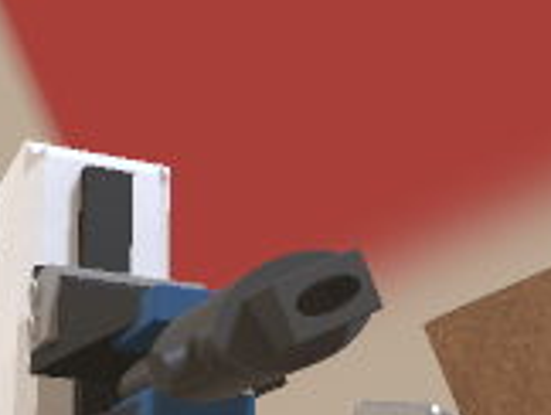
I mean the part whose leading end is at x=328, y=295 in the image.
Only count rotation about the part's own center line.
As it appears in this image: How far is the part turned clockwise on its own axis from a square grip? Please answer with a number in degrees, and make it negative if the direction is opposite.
-27
